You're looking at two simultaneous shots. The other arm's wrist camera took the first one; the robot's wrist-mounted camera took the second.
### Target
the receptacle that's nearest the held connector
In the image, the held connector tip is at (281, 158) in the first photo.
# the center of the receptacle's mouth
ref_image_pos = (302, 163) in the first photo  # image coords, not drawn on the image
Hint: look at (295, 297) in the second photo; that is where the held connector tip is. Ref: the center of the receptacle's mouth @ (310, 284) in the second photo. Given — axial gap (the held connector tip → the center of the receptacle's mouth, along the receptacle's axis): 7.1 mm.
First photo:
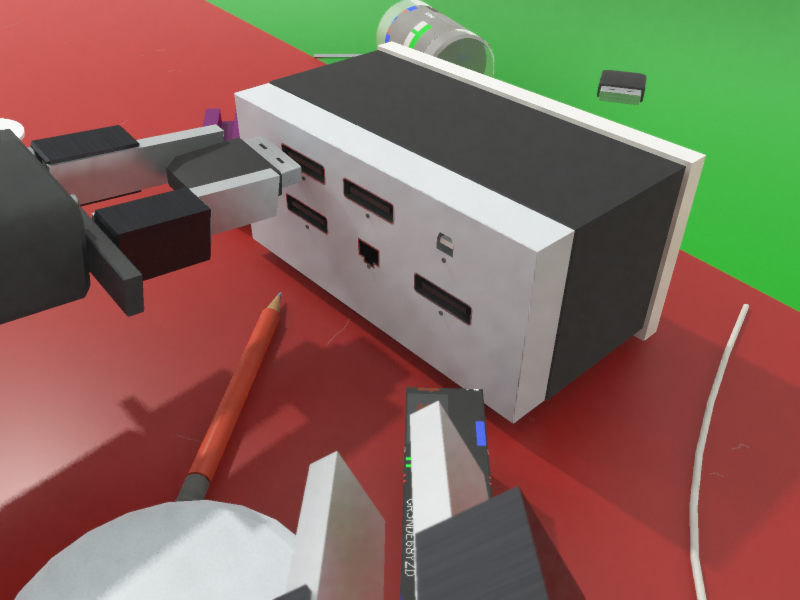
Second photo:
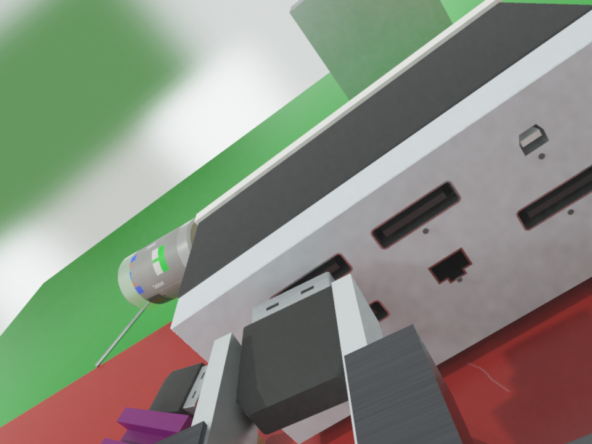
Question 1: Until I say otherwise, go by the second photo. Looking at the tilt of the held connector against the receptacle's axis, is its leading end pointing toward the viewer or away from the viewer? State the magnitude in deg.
toward, 1°

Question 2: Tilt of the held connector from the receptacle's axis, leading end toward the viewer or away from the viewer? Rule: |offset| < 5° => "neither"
neither

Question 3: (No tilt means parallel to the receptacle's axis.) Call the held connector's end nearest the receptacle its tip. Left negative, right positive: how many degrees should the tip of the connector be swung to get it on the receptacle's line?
-2°

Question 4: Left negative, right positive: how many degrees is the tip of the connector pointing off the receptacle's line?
2°

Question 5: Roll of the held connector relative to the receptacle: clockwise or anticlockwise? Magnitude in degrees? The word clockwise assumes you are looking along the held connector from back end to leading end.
clockwise, 7°

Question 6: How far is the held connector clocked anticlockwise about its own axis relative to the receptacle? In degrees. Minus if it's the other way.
-7

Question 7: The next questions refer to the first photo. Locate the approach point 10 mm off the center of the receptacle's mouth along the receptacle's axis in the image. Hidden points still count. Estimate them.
(283, 170)

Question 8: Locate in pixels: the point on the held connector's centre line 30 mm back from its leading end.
(218, 179)

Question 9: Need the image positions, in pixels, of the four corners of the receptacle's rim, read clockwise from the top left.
(281, 143), (323, 166), (324, 184), (283, 160)

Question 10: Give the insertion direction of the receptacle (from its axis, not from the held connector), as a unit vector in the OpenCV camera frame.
[0.74, -0.40, 0.54]

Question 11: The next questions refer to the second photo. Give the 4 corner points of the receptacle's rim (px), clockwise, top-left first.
(269, 299), (339, 253), (352, 269), (283, 314)

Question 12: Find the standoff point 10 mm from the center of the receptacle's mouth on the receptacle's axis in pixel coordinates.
(313, 301)

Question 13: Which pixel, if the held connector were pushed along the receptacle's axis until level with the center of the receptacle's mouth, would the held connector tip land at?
(294, 286)

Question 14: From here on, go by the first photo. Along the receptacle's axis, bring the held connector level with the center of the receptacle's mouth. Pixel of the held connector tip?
(295, 153)

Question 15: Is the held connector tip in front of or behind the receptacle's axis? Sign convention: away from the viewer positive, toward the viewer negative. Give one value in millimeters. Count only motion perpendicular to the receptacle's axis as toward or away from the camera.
3
